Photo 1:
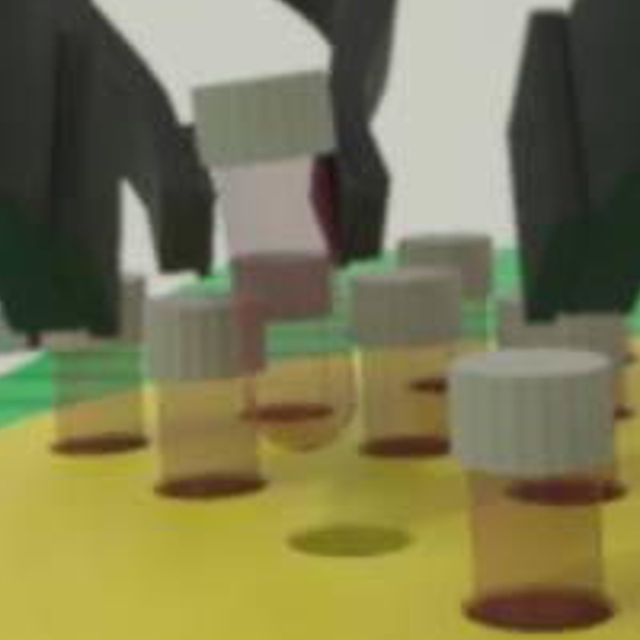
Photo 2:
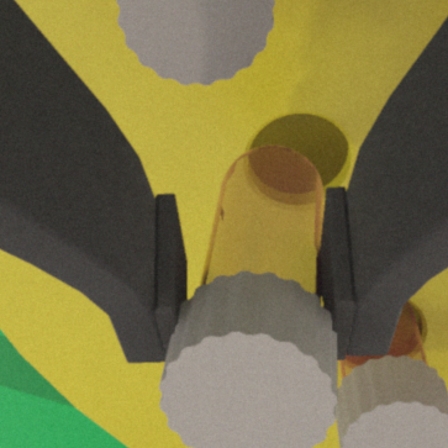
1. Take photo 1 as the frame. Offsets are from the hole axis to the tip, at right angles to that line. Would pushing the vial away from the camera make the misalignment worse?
Yes

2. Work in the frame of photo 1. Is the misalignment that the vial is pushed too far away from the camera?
Yes

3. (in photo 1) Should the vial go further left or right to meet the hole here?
right

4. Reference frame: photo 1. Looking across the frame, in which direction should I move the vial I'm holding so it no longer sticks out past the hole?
To the right.

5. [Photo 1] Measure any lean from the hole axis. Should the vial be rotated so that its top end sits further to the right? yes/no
yes
